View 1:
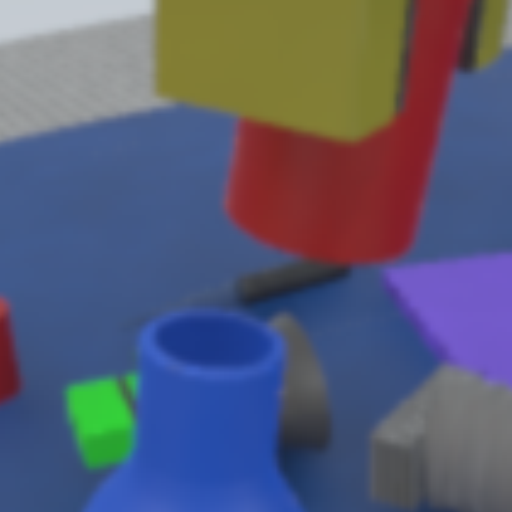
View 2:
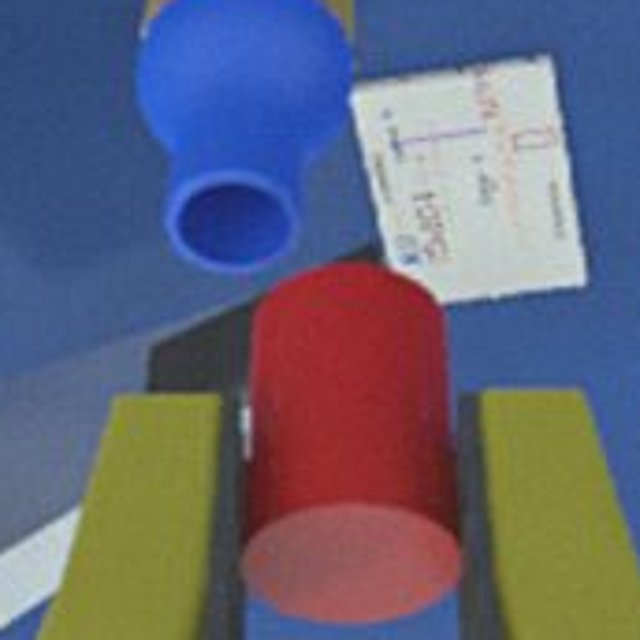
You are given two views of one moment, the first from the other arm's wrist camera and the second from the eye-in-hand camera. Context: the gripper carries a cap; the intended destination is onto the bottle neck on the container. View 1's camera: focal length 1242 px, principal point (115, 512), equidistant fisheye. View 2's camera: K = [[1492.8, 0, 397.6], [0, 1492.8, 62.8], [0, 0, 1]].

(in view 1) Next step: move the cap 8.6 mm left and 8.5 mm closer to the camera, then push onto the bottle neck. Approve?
Not yet. Tilt the cap's rear end 4 deg left and 2 deg farther from the camera, pivoting on its leading end. Then make that move, and guide it straight on.
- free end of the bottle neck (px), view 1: (213, 340)
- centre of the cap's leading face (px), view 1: (319, 222)
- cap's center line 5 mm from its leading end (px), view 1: (329, 173)
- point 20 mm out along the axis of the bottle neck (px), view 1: (230, 130)
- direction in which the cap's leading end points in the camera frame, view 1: [-0.11, 0.79, 0.61]
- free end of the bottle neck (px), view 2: (233, 225)
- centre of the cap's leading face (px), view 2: (350, 324)
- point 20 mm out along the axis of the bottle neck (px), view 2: (220, 381)
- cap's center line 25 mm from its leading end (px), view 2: (351, 565)
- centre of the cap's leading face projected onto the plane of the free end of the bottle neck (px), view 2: (349, 256)
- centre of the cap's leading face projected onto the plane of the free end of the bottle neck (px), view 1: (309, 310)

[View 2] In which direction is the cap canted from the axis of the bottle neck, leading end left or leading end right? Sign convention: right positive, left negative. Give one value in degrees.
0
